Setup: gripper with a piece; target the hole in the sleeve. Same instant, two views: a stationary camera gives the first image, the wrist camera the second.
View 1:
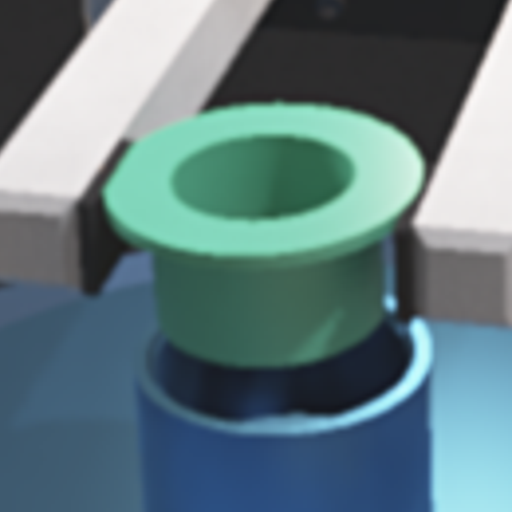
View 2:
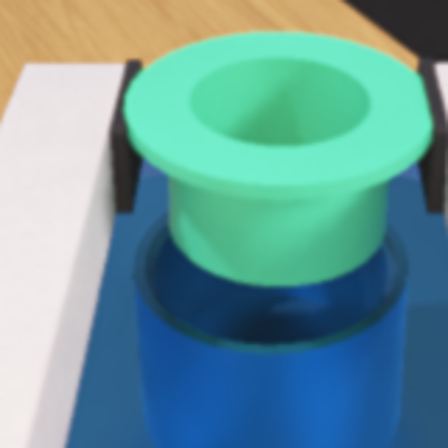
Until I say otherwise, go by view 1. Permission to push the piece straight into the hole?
Yes. It's lined up and straight, so guide it straight in.
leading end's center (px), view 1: x=271, y=305
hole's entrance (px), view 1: x=281, y=352
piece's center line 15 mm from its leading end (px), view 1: x=264, y=200
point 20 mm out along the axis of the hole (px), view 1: x=275, y=213
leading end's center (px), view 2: x=278, y=216
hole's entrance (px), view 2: x=271, y=258
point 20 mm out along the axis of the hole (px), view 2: x=270, y=135
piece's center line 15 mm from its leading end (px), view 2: x=279, y=122
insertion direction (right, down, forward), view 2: [0.00, 0.90, 0.44]
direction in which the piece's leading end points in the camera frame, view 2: [-0.02, 0.90, 0.44]
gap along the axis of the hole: 6.9 mm
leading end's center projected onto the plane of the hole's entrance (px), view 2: x=278, y=257
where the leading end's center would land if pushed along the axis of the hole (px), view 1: x=273, y=352
